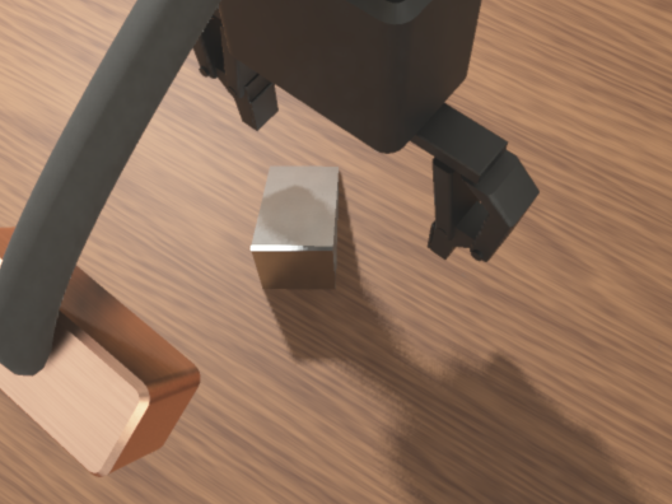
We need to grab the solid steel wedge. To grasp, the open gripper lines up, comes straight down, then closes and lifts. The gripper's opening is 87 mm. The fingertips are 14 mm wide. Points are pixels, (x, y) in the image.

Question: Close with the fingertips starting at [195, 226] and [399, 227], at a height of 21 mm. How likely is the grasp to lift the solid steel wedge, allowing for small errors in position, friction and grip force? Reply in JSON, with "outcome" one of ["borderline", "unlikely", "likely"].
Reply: {"outcome": "likely"}
